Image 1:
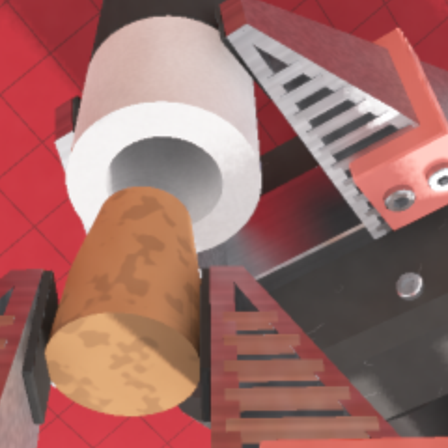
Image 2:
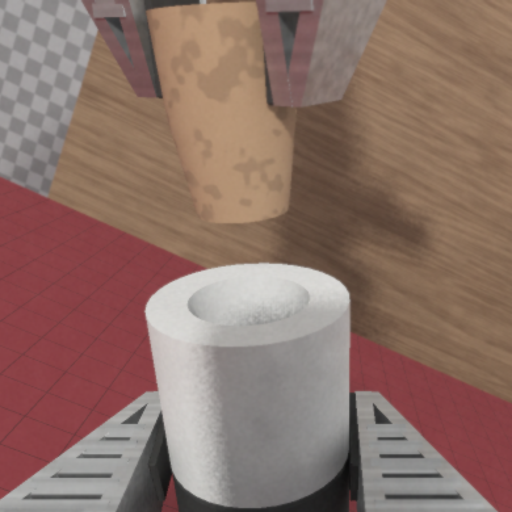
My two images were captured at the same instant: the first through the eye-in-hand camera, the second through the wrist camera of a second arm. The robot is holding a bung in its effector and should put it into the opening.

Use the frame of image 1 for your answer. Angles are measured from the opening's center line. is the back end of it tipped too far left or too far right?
left
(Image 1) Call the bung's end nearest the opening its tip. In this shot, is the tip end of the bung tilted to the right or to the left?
It's tilted to the right.
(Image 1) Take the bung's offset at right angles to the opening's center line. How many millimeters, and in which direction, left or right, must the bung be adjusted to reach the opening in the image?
2 mm, right
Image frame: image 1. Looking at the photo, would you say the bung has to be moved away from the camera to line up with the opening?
Yes
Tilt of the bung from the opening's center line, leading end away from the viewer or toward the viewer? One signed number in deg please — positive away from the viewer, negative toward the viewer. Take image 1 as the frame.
-0.4
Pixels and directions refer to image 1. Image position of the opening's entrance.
(164, 184)
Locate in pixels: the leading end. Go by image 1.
(144, 223)
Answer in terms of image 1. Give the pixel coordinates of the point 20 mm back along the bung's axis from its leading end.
(127, 338)
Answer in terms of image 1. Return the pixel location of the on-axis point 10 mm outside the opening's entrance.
(161, 230)
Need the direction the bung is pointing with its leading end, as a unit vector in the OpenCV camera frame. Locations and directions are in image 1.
[0.03, -0.62, 0.79]
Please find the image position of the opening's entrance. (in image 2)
(249, 298)
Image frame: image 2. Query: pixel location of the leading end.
(243, 210)
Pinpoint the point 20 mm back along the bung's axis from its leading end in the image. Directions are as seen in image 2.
(224, 46)
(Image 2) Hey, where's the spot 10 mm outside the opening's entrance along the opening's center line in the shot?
(243, 228)
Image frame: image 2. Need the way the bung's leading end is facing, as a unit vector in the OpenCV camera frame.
[0.05, 0.90, 0.43]
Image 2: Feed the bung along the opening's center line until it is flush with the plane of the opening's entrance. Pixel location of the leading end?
(249, 289)
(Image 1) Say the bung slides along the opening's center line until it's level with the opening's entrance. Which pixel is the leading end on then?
(149, 170)
